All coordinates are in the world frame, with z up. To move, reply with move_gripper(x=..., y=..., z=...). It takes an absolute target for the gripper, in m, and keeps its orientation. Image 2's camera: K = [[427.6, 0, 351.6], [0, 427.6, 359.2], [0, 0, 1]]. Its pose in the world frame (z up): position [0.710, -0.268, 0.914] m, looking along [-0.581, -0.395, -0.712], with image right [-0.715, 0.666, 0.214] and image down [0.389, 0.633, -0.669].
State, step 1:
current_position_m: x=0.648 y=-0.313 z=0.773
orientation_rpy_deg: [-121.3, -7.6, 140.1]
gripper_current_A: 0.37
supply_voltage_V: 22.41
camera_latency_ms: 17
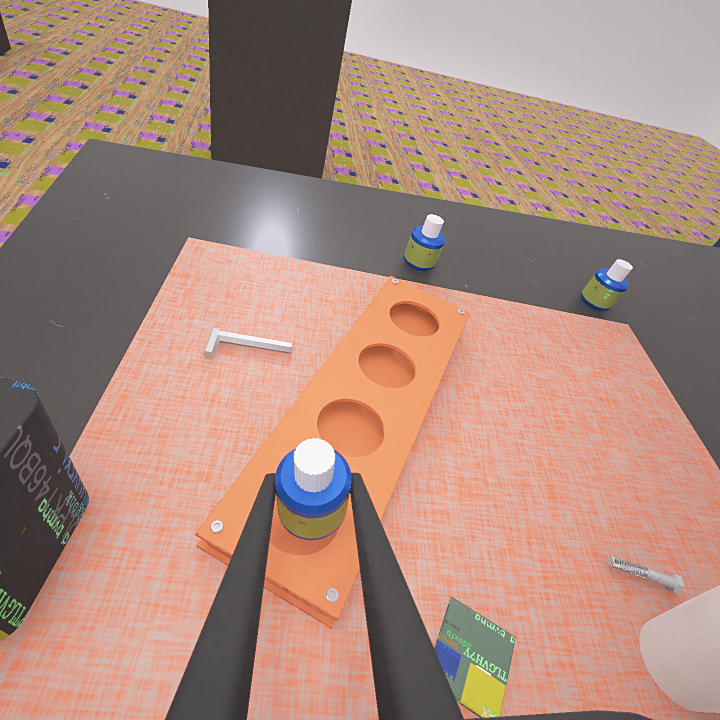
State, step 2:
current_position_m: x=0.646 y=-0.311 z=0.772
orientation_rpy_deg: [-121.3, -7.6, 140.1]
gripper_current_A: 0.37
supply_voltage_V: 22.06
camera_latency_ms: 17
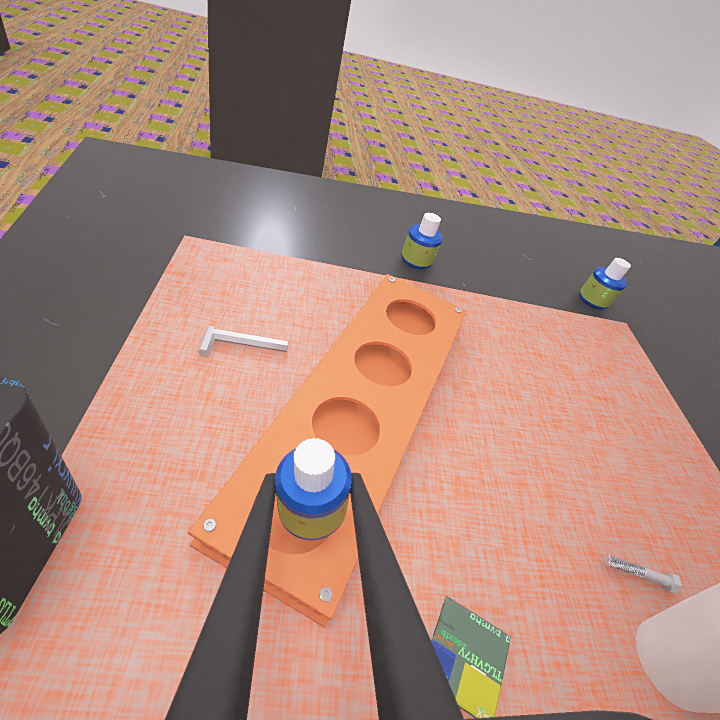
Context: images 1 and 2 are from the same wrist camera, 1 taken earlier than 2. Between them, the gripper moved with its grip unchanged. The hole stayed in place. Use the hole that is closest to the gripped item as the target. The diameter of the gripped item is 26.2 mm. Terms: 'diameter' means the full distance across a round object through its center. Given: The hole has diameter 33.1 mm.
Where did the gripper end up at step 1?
x=0.648 y=-0.313 z=0.773
